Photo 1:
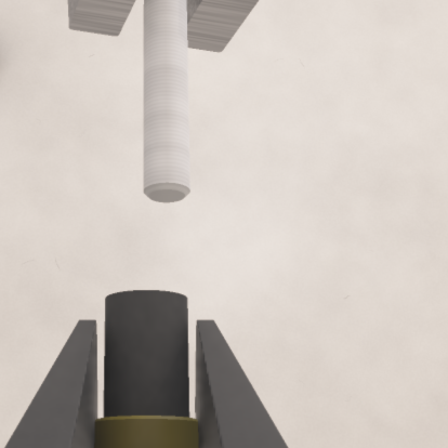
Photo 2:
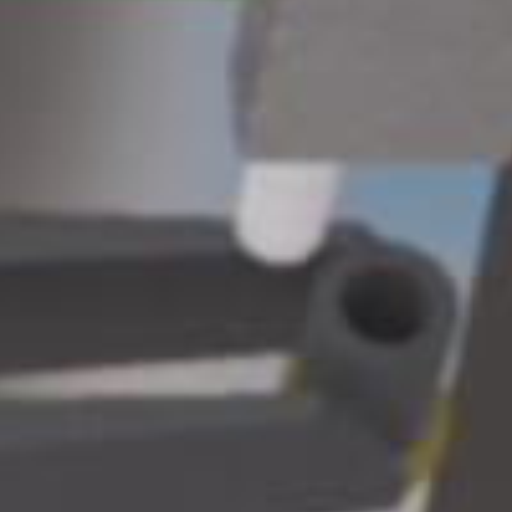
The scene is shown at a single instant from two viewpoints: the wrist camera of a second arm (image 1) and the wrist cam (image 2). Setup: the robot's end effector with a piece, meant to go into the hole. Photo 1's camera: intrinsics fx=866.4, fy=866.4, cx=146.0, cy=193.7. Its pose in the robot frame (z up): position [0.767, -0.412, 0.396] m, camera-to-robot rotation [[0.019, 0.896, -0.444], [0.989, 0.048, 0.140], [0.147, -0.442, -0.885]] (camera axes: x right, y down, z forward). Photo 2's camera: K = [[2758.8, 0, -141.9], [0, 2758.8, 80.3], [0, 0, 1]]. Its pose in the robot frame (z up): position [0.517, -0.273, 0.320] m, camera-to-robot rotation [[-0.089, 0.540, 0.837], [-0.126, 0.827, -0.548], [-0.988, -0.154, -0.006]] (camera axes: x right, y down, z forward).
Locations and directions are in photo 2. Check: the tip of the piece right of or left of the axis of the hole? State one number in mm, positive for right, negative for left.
-10.0
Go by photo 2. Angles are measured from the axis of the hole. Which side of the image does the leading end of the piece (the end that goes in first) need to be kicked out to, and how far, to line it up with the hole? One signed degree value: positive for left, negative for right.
-2°
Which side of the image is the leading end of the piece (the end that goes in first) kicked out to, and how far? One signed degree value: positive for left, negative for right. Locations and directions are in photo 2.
2°
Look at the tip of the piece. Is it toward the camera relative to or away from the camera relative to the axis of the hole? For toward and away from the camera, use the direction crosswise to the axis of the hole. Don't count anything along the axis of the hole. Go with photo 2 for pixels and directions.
Toward
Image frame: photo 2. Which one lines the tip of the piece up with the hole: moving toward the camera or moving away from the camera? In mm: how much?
Away, 2.9 mm
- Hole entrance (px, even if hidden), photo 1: (146, 298)
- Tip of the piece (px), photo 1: (166, 196)
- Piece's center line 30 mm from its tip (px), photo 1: (165, 23)
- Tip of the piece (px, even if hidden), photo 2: (278, 228)
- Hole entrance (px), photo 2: (386, 303)
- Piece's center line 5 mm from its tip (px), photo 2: (286, 197)
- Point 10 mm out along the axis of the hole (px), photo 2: (400, 245)
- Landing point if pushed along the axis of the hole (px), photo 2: (265, 308)
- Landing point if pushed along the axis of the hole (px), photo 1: (167, 284)
